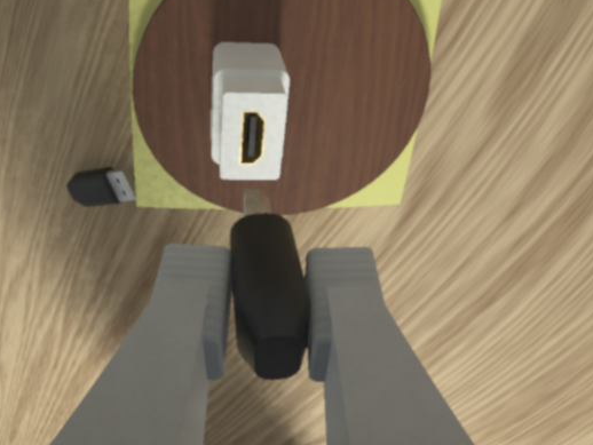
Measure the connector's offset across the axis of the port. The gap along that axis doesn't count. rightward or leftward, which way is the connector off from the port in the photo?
leftward

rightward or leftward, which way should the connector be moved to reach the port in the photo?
rightward

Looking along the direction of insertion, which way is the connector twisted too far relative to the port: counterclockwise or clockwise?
counterclockwise

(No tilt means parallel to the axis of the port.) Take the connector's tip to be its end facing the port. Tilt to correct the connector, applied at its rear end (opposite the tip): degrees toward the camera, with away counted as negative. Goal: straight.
-4°

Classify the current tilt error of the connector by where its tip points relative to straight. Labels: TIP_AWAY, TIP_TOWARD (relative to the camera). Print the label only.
TIP_AWAY

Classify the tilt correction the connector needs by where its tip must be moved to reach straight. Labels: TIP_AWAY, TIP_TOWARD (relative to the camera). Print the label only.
TIP_TOWARD

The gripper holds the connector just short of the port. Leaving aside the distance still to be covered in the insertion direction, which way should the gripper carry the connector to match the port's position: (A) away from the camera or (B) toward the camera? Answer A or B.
A

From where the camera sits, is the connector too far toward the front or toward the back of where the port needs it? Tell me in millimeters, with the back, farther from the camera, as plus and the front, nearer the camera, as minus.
-3 mm

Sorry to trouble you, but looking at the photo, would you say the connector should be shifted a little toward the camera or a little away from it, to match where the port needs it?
away
